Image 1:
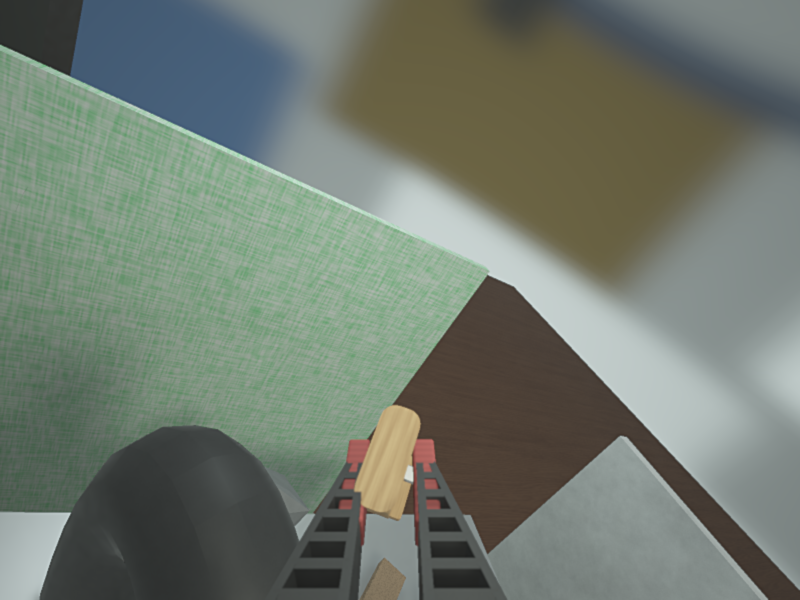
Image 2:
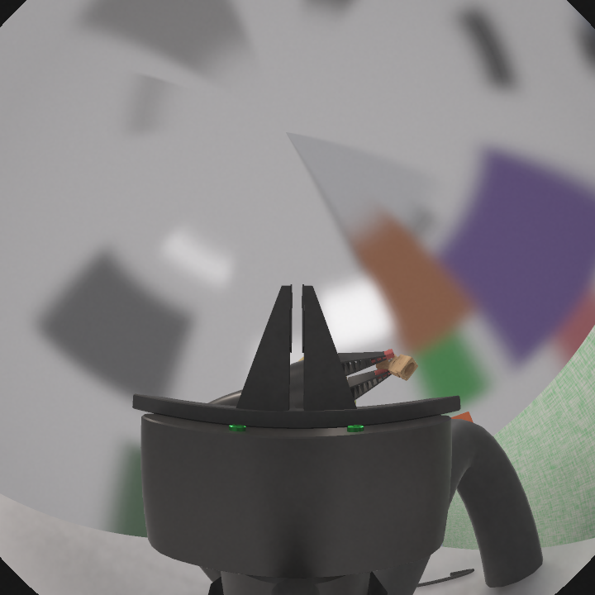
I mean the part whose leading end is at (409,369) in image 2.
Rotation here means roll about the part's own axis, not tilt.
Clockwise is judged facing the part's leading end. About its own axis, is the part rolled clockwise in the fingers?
no
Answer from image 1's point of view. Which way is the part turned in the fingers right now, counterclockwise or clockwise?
clockwise
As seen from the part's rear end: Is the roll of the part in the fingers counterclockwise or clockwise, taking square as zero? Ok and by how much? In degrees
19° clockwise
